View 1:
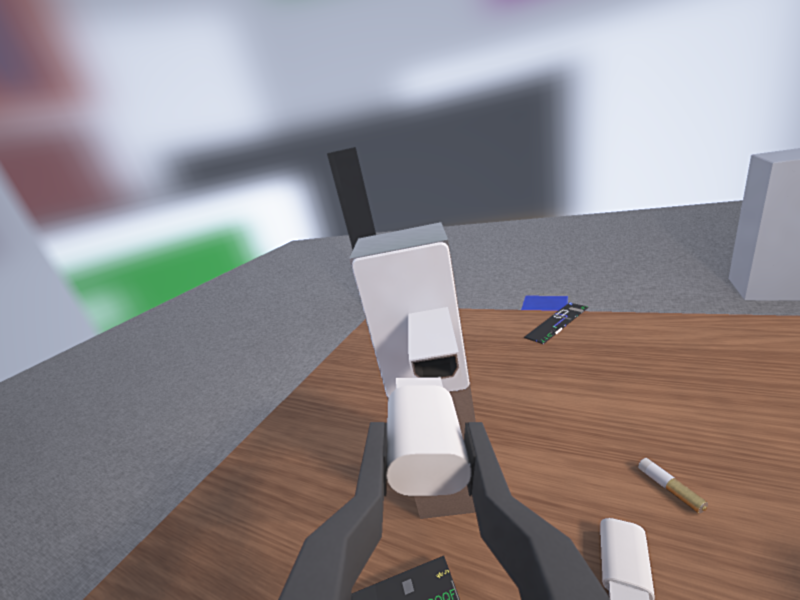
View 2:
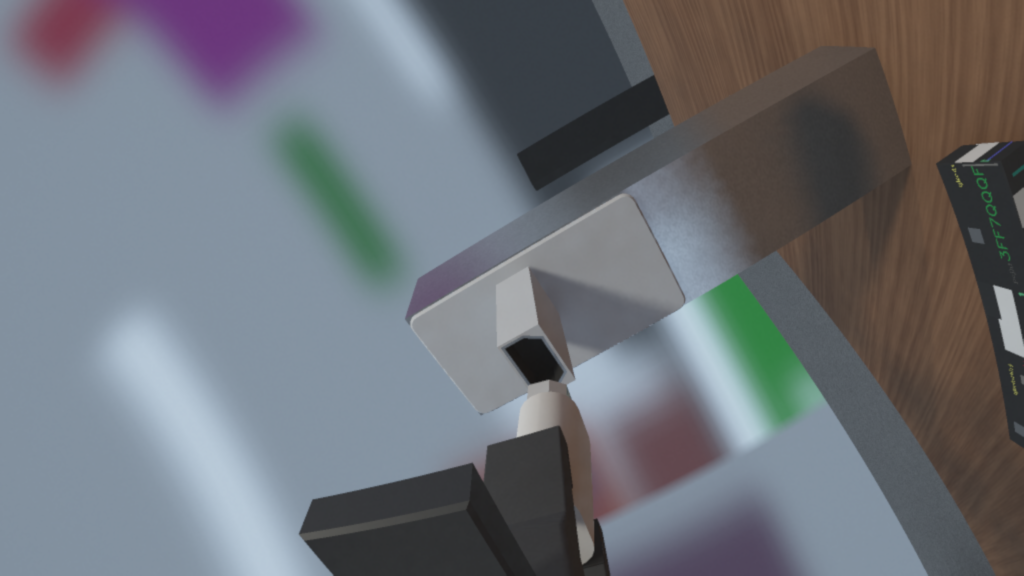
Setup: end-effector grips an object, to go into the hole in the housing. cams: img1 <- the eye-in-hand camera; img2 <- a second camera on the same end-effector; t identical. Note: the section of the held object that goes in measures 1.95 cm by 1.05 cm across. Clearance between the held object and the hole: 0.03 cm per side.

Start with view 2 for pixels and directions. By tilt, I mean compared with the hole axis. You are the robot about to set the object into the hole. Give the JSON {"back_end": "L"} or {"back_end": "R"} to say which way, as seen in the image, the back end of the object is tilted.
{"back_end": "L"}

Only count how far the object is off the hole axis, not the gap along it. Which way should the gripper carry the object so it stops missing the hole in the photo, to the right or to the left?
It should carry it to the left.

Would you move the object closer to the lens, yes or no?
Yes

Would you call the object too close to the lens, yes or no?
No

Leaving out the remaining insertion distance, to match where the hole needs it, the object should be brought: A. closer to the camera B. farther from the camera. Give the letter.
A

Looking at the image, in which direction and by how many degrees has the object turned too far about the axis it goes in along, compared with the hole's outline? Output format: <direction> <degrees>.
clockwise 12

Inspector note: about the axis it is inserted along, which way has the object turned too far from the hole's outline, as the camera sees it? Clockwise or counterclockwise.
clockwise

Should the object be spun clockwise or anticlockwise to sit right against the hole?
anticlockwise
